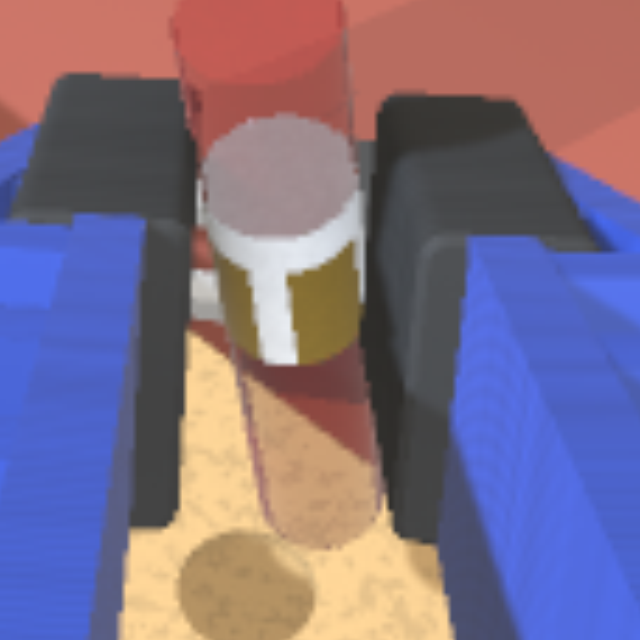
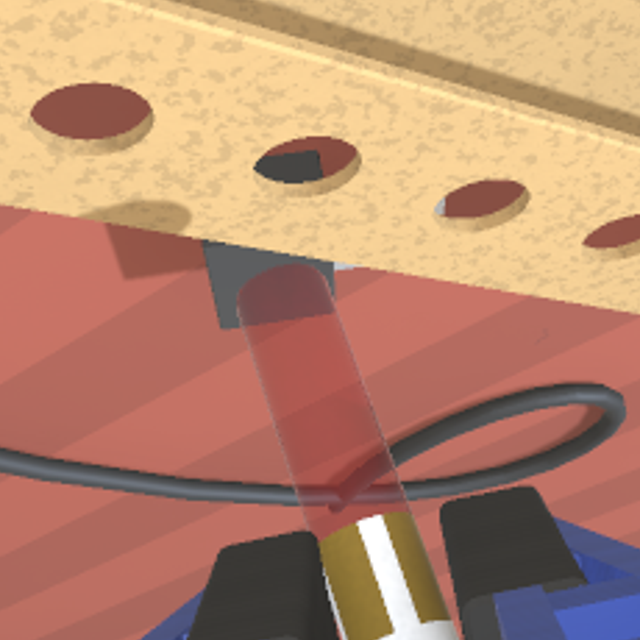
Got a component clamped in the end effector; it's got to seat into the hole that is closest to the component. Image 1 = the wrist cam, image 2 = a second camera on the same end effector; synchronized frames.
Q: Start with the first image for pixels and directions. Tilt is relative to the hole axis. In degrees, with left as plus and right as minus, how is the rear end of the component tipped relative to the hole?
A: +9°

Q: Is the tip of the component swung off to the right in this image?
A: Yes.

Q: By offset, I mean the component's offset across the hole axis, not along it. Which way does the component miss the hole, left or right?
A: right

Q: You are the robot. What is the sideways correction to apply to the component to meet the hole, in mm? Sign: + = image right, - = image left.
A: -4.7 mm

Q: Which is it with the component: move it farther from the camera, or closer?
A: Move it closer to the camera, 3.1 mm.

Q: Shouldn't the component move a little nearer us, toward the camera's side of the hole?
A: Yes

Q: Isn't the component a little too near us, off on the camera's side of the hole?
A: No
